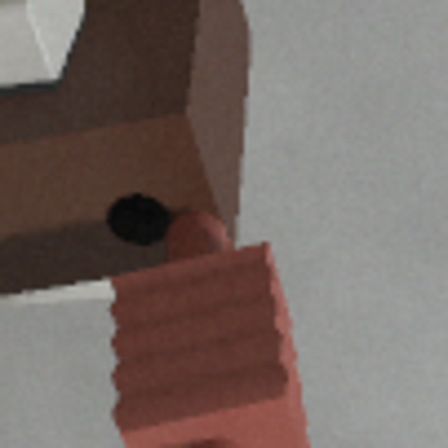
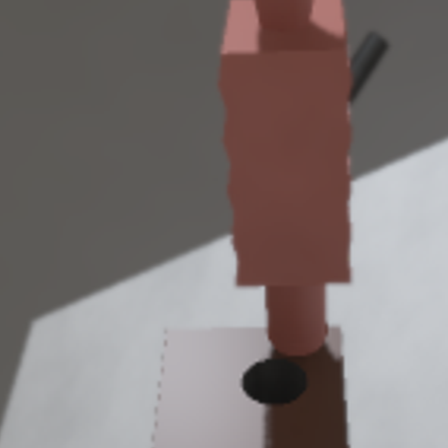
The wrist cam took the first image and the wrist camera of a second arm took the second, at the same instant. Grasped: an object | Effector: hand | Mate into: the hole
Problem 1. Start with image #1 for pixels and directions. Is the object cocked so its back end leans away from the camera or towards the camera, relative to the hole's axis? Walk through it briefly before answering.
Tip at (196, 233)
20 mm back along its center line: (207, 359)
If it were straight, that would be at (181, 368)
The difference has a component of 11.1 px towards the camera
At about 7.69 px/mm, that's 11.1 / 7.69 = 1.4 mm
Its back end leans asin(1.4 / 20) = 4° that way, so its tip points away from the camera
Answer: towards
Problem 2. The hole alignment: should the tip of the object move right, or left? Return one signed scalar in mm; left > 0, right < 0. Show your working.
Tip at (196, 233), hole at (139, 220)
Gap along the axis ≈ 0.5 mm
Pushed straight in, it lands at (196, 229)
Its miss has a component of 57.9 px right
Scale that way ≈ 9.86 px/mm
Offset = 57.9 / 9.86 = 5.9 mm
Answer: +5.9
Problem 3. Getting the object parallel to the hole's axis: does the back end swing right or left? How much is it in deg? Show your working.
Tip at (196, 233)
20 mm back along its center line: (207, 359)
If it were straight, that would be at (181, 368)
The difference has a component of 24.6 px right
At about 10.87 px/mm, that's 24.6 / 10.87 = 2.3 mm
Its back end leans asin(2.3 / 20) = 7° that way, so its tip points left
Answer: left, 7°
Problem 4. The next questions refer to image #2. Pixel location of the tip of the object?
(297, 341)
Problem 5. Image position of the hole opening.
(274, 381)
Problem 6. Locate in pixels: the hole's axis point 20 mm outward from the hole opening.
(269, 216)
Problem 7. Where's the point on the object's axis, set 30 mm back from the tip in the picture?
(286, 54)
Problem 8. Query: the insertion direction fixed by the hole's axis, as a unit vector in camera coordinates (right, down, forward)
[0.00, 0.72, 0.69]
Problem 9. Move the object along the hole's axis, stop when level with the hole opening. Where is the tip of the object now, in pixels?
(297, 344)
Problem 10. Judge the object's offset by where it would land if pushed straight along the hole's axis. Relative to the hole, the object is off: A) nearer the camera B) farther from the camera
B
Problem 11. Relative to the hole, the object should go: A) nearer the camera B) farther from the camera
A
